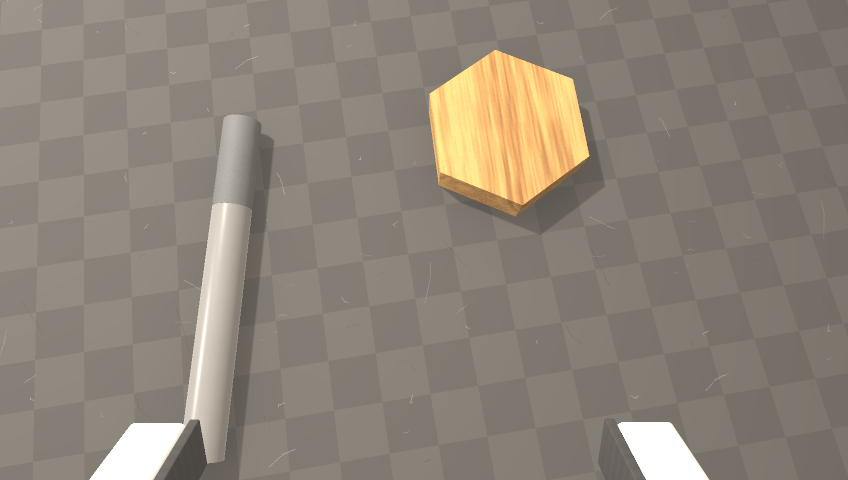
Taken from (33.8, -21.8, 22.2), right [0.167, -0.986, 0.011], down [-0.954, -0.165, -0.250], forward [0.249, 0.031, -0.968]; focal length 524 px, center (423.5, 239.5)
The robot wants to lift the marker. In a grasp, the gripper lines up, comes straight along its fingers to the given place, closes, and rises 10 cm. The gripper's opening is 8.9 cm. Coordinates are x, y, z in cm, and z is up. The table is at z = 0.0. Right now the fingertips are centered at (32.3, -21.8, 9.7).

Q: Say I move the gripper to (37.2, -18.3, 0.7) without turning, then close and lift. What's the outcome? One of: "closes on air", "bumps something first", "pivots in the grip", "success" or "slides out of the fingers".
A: bumps something first

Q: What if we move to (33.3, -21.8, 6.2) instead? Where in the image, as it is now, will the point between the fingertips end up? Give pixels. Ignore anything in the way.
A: (412, 389)

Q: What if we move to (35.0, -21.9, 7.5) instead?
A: (428, 330)
